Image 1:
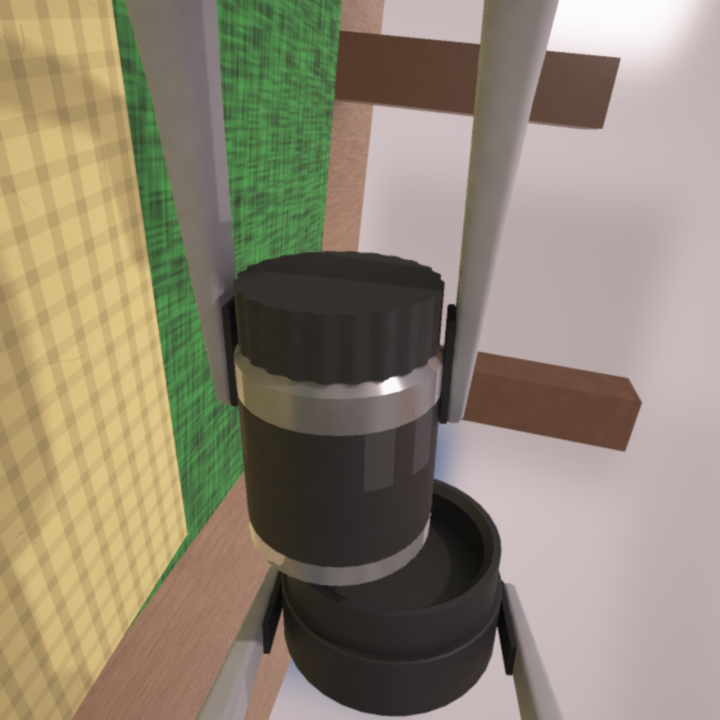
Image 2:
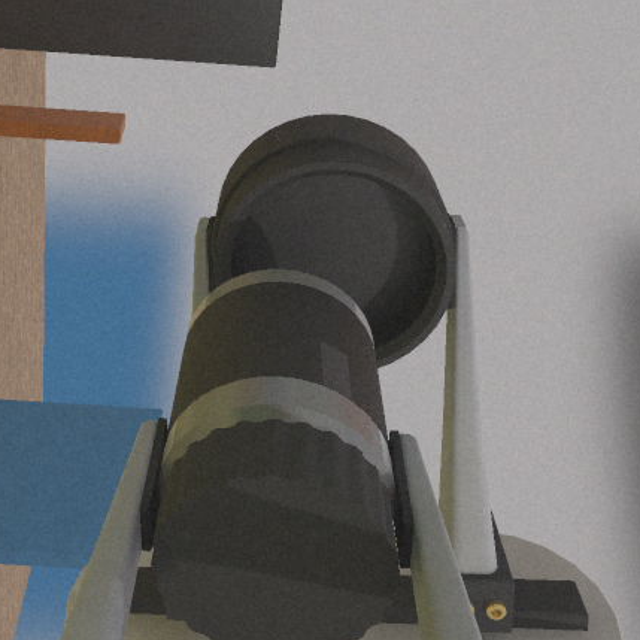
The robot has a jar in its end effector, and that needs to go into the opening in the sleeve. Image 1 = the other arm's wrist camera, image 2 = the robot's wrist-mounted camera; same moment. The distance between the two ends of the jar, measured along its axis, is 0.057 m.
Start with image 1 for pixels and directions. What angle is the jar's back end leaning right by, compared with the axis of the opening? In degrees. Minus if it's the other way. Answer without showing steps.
-0.2
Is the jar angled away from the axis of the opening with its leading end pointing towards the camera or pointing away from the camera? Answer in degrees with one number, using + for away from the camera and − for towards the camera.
2.9
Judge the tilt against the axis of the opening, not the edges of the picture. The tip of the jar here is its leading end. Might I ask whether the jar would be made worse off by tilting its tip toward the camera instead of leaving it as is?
No
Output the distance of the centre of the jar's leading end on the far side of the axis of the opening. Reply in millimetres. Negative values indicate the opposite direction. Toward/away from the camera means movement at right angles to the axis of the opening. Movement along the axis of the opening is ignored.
-10.6
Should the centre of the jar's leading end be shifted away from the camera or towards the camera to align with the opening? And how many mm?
away, 10.6 mm
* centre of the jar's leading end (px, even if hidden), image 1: [340, 522]
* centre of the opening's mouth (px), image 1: [392, 531]
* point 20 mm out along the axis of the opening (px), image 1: [396, 463]
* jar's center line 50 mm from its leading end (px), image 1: [339, 315]
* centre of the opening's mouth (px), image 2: [332, 273]
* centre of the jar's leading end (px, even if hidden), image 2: [279, 344]
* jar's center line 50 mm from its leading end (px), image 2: [274, 533]
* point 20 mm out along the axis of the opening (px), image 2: [337, 322]
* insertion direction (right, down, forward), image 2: [0.09, -0.32, 0.94]
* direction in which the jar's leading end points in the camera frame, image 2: [0.09, -0.37, 0.92]
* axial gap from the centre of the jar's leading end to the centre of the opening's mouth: 10.7 mm
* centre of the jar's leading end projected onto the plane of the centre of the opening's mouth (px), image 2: [279, 318]
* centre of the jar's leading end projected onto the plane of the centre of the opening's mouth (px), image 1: [339, 559]
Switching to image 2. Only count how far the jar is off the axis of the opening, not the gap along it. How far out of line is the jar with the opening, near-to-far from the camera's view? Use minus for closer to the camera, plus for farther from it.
+11.2 mm
